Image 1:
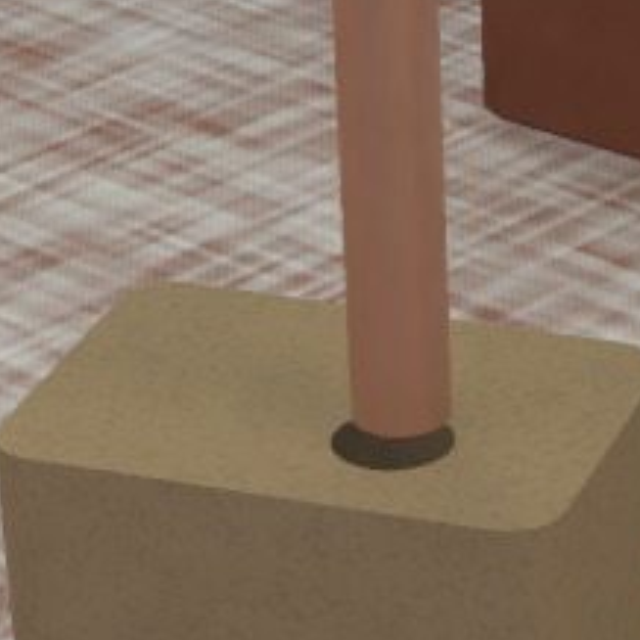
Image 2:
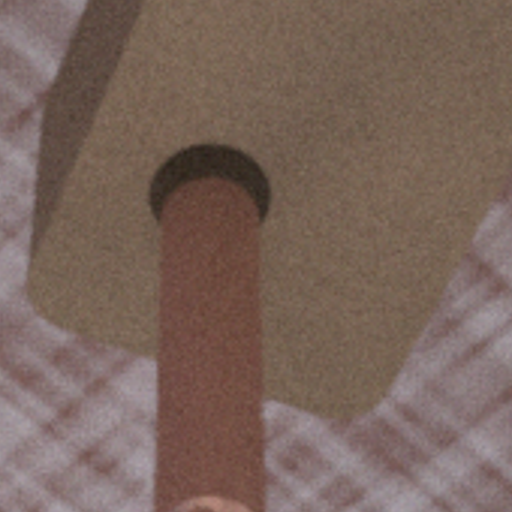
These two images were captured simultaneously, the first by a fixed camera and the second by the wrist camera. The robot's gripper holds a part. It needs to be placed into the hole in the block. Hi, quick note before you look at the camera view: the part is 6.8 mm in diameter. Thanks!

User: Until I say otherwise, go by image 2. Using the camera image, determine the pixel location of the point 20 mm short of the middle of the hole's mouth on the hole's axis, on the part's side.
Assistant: [210, 362]
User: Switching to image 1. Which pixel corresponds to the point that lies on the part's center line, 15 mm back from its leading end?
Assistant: [393, 218]
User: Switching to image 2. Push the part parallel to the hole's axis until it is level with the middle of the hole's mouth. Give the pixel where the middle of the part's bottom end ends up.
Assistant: [210, 204]
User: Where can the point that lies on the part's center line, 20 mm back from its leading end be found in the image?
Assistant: [210, 383]
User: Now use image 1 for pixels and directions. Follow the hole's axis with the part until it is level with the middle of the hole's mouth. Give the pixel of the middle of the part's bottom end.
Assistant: [402, 440]
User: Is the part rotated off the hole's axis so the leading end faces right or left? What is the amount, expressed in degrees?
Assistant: 0 deg
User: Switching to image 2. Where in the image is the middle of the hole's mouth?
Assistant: [210, 196]
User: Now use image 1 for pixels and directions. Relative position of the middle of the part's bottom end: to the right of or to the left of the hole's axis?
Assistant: Right
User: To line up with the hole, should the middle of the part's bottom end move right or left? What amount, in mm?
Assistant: 0.6 mm left
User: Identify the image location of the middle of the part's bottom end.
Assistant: [401, 422]
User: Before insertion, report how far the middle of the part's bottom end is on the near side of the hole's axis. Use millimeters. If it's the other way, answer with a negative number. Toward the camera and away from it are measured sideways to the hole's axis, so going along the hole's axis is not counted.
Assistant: 0.0
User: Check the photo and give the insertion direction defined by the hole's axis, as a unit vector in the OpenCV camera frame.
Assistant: [0.02, 0.86, 0.51]
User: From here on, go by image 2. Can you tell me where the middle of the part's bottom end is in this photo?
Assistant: [210, 215]
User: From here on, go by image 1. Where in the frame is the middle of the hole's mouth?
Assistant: [392, 440]
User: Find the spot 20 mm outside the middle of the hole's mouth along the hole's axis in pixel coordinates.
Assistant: [381, 167]
